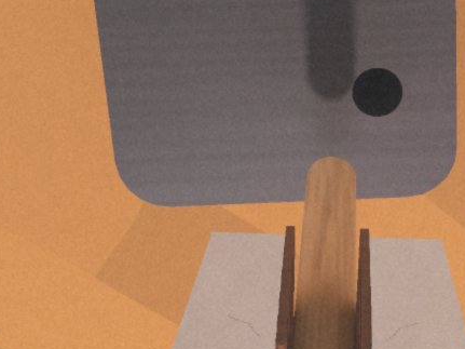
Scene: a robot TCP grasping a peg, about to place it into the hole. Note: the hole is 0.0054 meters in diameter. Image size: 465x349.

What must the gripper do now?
Swing the peg's back end 3° towards the camera, pivoting on its tip. Shift the peg 5.0 mm right and 6.5 mm towards the camera. Then guide it straight in.
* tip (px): x=331, y=179
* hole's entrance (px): x=377, y=92
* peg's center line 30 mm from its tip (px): x=324, y=335
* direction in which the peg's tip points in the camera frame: [-0.01, -0.45, 0.89]
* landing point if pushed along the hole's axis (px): x=332, y=152
